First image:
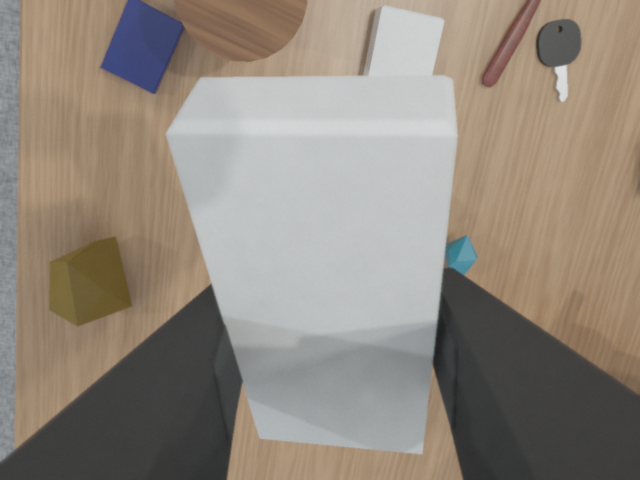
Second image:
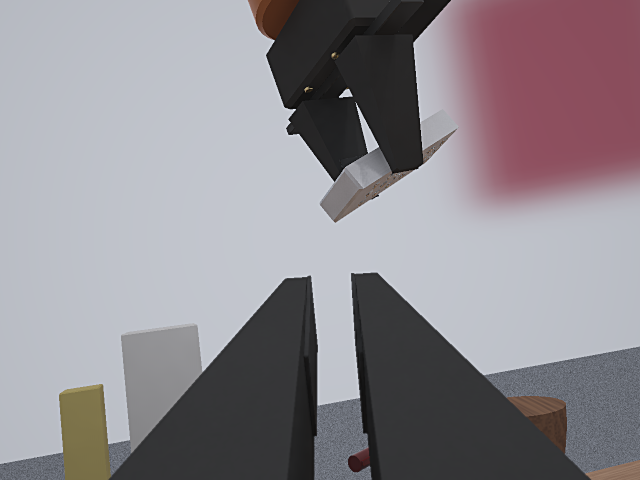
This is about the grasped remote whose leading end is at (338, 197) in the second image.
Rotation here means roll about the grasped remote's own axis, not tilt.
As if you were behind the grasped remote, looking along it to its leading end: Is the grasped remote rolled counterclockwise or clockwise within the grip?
Clockwise
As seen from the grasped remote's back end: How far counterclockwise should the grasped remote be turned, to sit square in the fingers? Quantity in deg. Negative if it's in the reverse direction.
9
